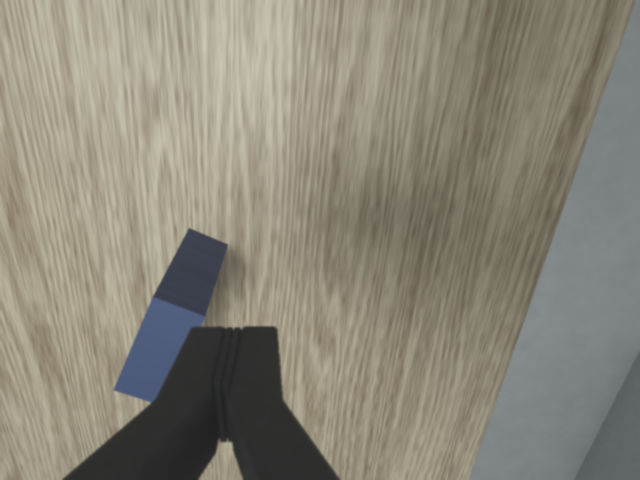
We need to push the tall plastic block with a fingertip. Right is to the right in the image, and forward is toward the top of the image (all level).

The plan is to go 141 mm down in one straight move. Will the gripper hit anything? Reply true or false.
false
